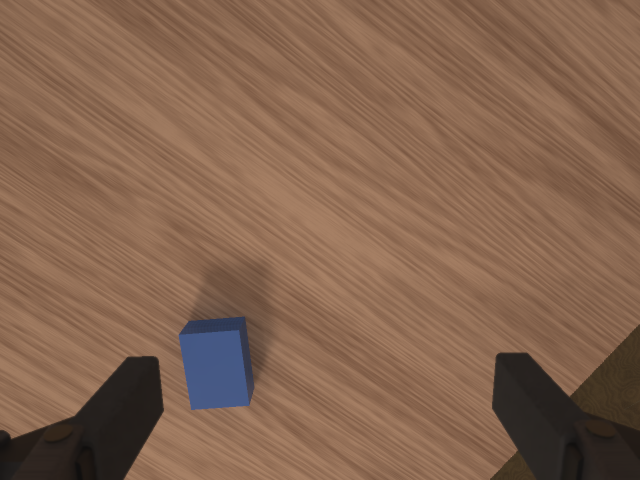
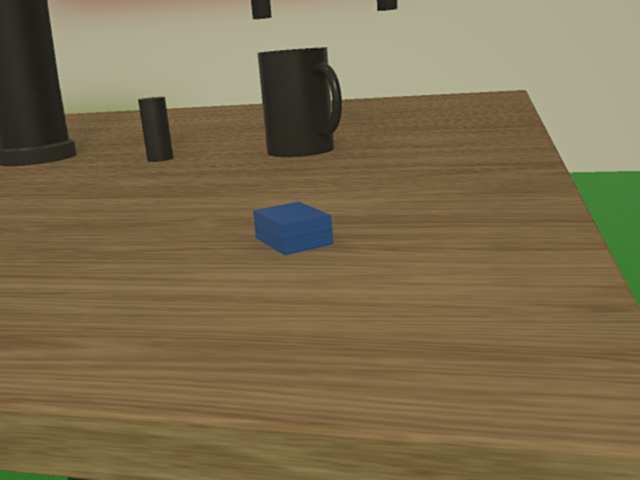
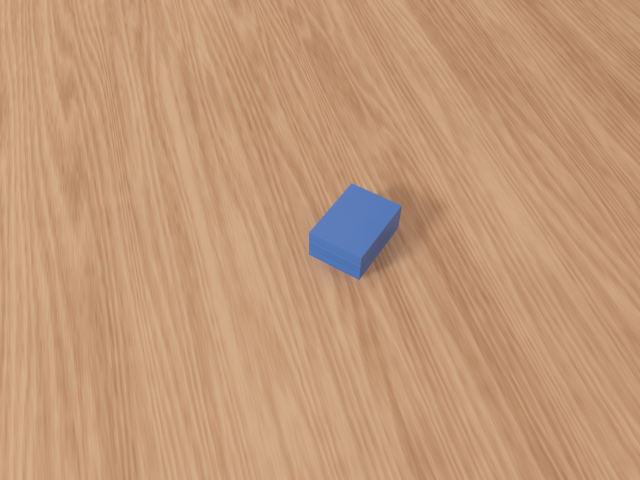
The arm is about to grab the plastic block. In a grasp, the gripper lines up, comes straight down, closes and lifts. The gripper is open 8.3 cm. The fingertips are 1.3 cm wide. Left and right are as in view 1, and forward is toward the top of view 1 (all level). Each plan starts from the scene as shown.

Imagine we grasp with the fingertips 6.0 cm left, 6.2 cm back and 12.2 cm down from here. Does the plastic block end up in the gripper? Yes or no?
Yes

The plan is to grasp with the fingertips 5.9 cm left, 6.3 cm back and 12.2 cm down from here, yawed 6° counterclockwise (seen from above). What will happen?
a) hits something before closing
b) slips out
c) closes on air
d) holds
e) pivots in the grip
d

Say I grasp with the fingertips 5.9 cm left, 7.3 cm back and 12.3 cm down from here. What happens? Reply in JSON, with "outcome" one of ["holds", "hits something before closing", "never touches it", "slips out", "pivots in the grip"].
{"outcome": "holds"}
